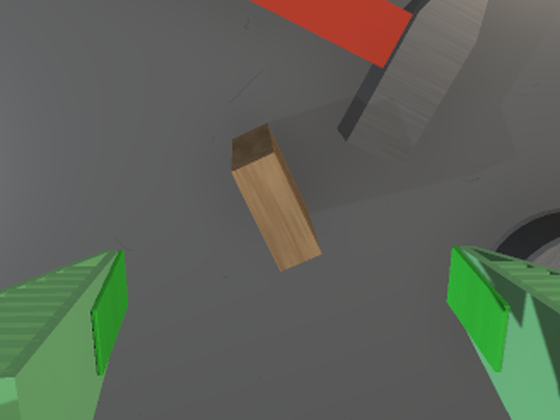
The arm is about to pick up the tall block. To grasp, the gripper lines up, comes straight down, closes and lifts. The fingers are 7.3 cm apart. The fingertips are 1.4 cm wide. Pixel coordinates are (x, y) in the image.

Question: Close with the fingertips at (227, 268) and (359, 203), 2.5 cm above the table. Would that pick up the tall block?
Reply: Yes
